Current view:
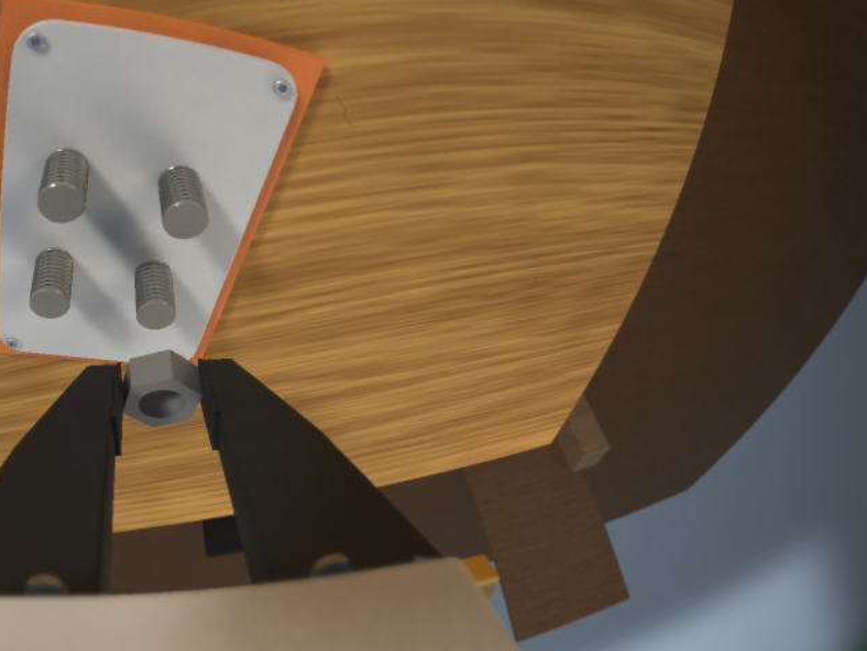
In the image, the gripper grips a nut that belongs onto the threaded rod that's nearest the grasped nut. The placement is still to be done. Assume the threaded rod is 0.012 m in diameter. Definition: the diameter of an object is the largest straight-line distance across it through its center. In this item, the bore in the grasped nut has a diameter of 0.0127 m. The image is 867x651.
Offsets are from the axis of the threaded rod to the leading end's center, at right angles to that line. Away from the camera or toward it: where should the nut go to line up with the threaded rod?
Toward it

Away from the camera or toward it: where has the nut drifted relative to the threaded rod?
Away from it
